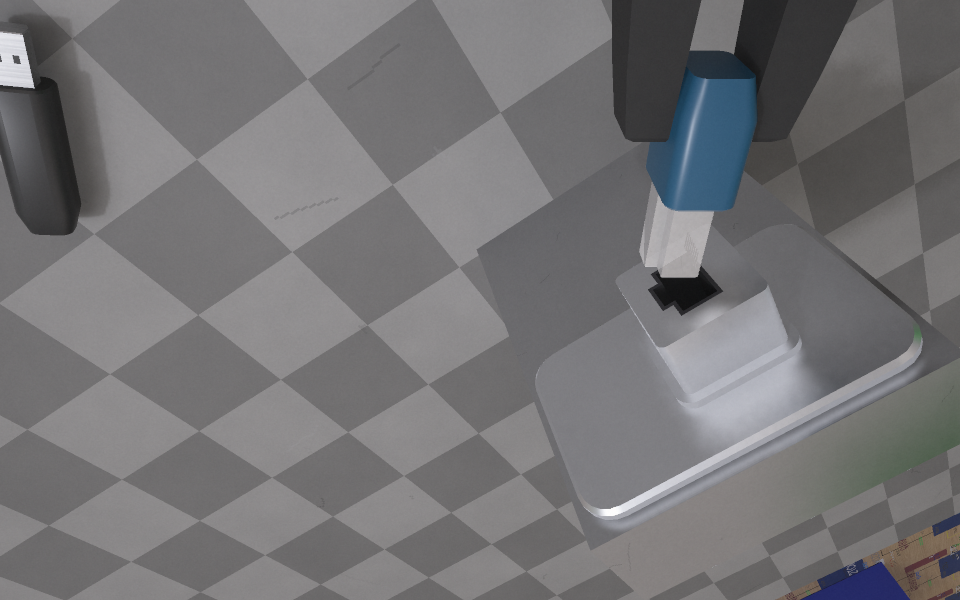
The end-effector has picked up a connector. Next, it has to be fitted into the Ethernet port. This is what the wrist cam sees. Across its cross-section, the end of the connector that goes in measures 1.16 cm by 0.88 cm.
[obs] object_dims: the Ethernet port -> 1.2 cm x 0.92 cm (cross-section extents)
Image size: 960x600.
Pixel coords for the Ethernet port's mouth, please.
(685,282)
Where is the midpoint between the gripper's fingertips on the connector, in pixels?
(695,132)
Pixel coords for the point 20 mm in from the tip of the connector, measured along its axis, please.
(692,160)
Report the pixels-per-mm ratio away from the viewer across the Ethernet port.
3.8
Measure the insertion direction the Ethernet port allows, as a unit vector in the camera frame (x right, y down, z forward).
[0.51, 0.61, 0.60]
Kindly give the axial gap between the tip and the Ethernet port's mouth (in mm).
5.6
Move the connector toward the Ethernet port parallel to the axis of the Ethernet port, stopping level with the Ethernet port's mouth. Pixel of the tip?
(680,279)
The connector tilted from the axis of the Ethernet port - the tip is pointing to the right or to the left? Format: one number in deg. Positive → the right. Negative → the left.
-31
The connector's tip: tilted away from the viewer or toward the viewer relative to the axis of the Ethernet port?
Toward
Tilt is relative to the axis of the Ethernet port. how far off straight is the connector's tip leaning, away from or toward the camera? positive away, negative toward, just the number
-5°
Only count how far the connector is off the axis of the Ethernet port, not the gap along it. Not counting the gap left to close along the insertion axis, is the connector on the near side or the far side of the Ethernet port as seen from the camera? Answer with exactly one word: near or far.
far
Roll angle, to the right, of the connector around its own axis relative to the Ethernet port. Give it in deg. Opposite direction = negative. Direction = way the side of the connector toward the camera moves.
-12
